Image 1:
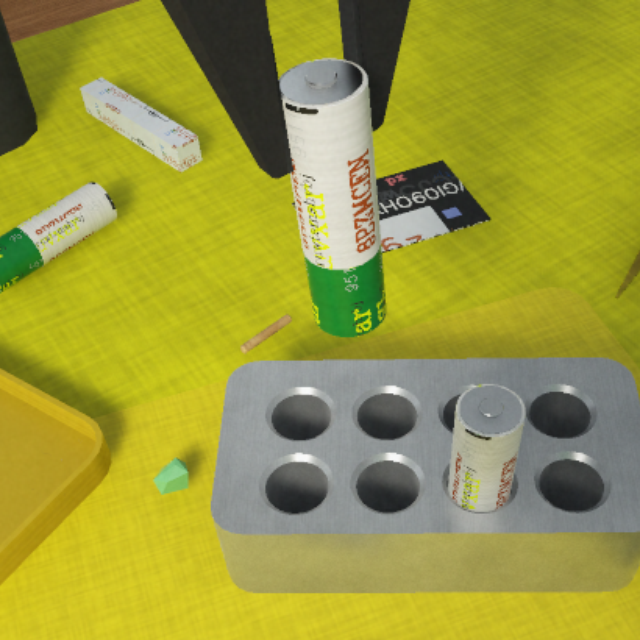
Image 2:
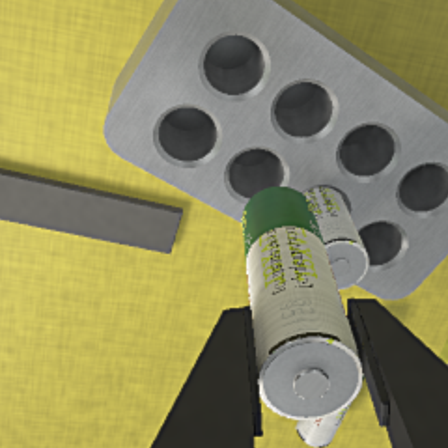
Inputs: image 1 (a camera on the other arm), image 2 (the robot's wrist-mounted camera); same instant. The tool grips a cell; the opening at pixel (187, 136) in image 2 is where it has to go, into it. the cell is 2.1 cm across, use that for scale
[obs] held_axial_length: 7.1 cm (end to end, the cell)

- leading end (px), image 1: [350, 312]
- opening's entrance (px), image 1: [296, 483]
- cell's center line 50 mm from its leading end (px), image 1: [331, 159]
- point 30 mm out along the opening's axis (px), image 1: [288, 427]
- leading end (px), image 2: [278, 218]
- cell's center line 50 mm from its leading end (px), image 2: [298, 321]
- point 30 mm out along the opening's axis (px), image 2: [189, 172]
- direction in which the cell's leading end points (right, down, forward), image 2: [-0.07, -0.46, 0.88]
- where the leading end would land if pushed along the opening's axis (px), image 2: [255, 132]
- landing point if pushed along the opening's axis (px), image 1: [356, 448]
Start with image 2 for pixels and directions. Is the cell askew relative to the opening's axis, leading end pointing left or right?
right
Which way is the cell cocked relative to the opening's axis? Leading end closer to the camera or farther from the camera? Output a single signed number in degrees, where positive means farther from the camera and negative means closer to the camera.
3.1
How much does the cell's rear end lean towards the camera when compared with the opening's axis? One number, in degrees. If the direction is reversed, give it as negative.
3.1
